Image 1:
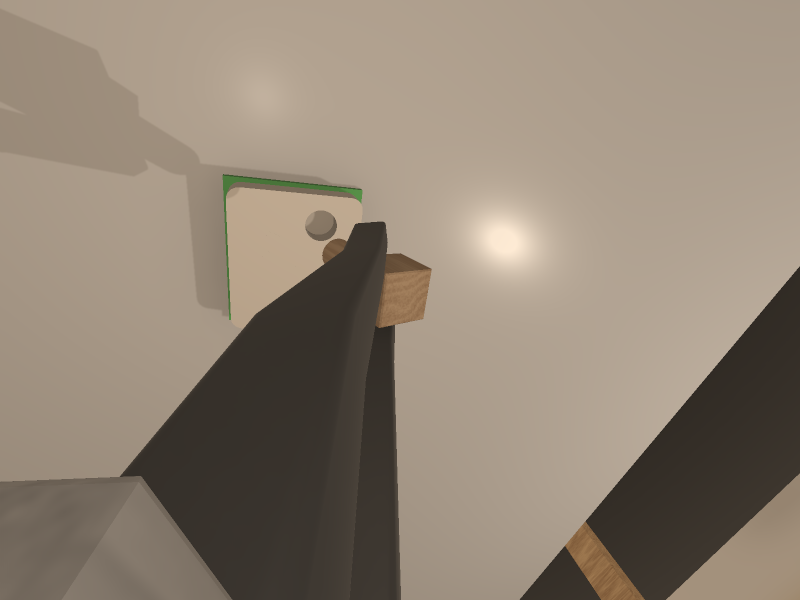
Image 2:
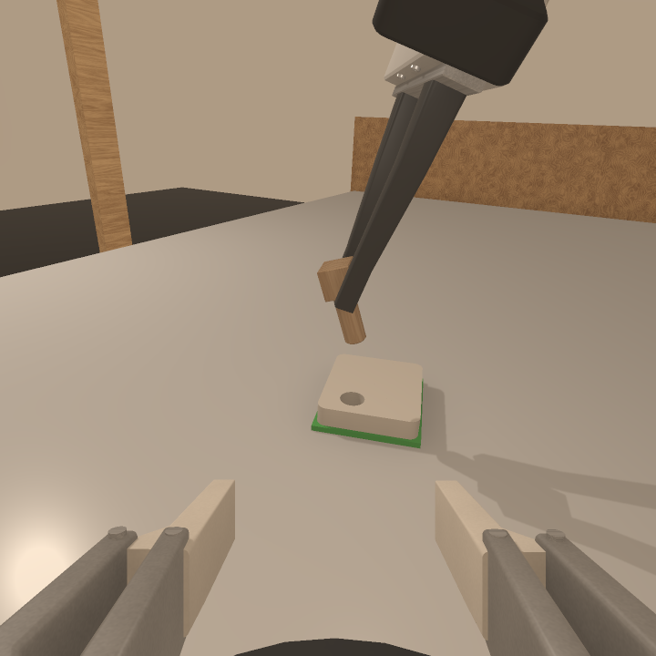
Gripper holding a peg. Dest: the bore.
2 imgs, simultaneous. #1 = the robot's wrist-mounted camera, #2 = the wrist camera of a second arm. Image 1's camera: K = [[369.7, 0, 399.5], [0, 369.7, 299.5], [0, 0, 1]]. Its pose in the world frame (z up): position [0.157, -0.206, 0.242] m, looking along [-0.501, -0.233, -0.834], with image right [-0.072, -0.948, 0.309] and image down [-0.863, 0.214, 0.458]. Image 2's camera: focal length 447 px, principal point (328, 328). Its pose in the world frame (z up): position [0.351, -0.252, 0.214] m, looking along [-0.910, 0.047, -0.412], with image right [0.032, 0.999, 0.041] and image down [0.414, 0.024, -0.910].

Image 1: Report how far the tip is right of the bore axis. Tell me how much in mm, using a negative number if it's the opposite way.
0.9
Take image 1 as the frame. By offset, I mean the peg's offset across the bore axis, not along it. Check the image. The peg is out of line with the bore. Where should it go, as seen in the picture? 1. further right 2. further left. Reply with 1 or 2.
2
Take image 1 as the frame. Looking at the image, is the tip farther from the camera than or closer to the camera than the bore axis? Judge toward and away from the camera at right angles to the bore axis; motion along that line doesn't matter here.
closer
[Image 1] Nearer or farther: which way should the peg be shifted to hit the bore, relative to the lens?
Farther
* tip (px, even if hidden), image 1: (336, 253)
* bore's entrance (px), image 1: (321, 226)
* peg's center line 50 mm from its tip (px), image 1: (404, 296)
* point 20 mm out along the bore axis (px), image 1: (326, 237)
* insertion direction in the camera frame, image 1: [-0.31, -0.46, 0.83]
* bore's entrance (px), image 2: (352, 398)
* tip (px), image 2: (355, 339)
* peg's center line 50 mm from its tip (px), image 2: (335, 266)
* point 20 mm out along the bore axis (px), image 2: (354, 373)
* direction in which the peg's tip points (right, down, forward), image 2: [0.26, 0.88, 0.40]
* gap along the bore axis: 45.1 mm
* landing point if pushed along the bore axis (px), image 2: (351, 399)
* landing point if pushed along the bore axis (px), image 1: (322, 223)
